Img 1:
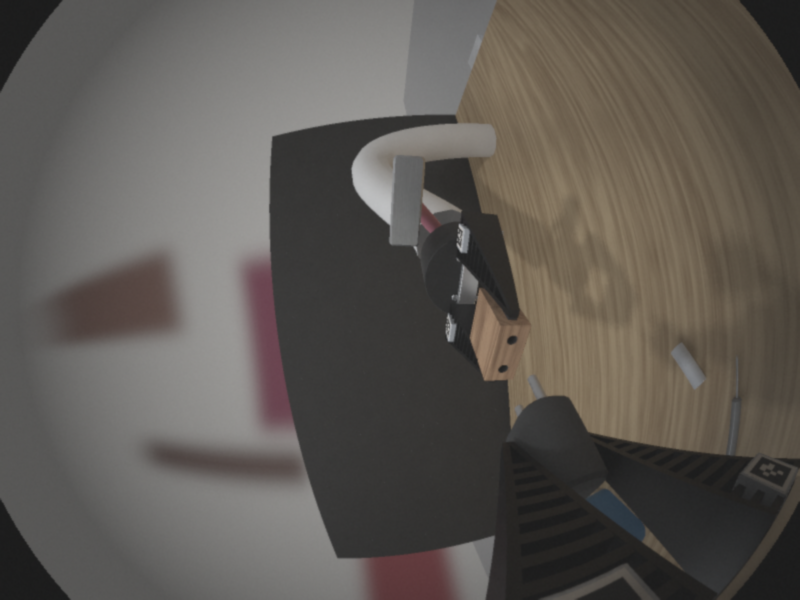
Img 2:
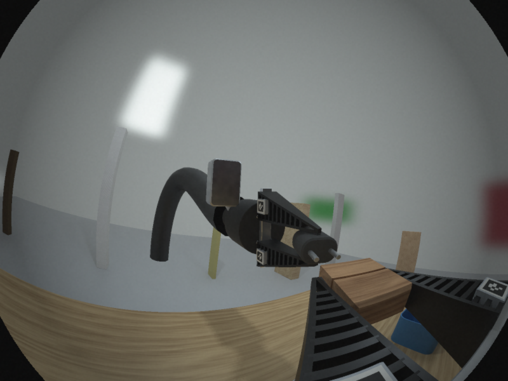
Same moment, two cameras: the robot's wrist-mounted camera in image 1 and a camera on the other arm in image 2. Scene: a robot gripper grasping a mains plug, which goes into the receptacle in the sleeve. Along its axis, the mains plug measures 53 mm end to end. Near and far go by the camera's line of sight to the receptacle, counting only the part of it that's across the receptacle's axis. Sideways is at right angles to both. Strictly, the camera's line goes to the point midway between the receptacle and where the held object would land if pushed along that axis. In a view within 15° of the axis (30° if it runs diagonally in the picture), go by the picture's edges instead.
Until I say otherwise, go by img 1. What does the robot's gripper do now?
It's lined up and straight, so slide it straight in.
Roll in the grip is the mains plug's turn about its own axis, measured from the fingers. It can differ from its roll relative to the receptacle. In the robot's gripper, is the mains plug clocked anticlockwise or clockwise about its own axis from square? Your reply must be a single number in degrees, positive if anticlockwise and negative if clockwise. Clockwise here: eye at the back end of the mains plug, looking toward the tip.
0
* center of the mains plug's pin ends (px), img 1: (525, 393)
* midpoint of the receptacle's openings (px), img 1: (507, 355)
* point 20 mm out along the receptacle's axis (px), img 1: (520, 381)
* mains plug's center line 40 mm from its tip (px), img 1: (556, 469)
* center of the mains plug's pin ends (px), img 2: (328, 258)
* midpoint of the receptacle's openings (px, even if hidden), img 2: (344, 273)
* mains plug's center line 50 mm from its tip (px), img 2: (308, 240)
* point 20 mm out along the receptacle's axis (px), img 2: (331, 262)
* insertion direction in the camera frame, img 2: [0.01, 0.00, -1.00]
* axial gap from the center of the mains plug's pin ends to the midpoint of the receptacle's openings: 27 mm
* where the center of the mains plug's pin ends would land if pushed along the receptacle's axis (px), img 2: (344, 273)
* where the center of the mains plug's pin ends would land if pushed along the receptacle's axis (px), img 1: (507, 355)
